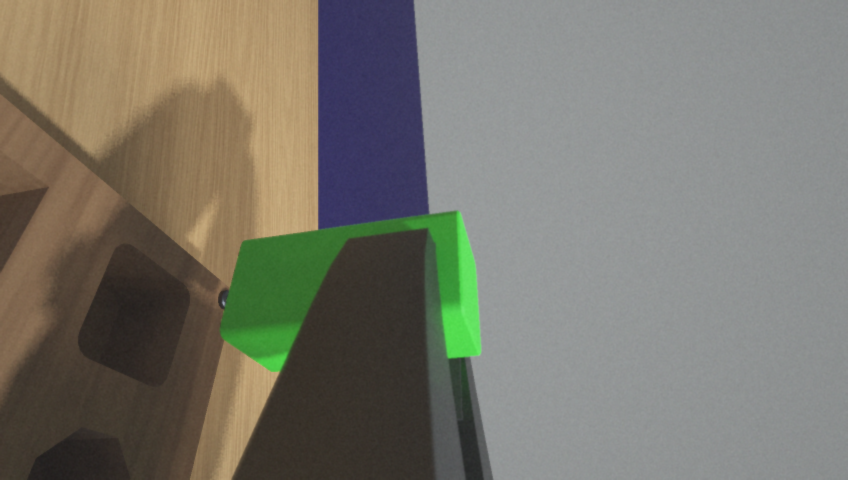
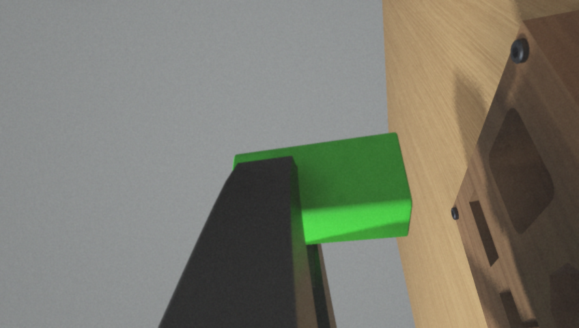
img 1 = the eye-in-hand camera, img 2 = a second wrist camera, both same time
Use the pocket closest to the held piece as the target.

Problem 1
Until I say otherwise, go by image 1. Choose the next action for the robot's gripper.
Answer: It's lined up and straight, so guide it straight in.
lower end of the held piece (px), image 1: (258, 307)
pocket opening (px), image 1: (142, 316)
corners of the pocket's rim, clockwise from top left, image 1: (120, 236), (193, 291), (163, 391), (71, 350)
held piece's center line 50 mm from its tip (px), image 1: (449, 286)
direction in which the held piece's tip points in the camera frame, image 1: [-0.97, 0.13, 0.19]
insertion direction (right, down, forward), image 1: [-0.97, 0.13, 0.19]
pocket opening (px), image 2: (515, 172)
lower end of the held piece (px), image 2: (402, 185)
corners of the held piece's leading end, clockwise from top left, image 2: (396, 130), (412, 202), (407, 236), (394, 172)
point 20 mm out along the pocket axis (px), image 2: (447, 180)
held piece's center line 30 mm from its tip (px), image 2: (312, 195)
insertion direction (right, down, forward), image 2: [0.97, -0.13, -0.19]
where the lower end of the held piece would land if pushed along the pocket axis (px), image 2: (517, 172)
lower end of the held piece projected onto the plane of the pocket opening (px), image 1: (144, 319)
